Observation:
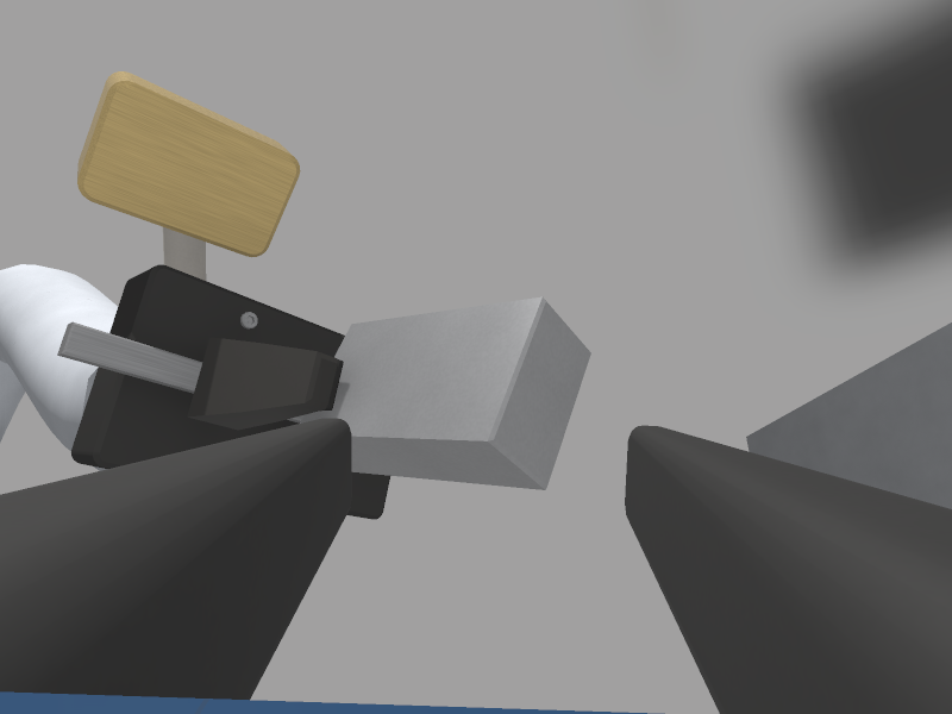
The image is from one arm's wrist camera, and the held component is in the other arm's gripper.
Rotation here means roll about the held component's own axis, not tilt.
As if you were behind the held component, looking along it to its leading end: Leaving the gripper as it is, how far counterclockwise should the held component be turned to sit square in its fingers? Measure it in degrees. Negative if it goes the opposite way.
-16
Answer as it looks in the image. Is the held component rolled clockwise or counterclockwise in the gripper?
Clockwise
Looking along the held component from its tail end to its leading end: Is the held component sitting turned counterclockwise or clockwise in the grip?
Counterclockwise
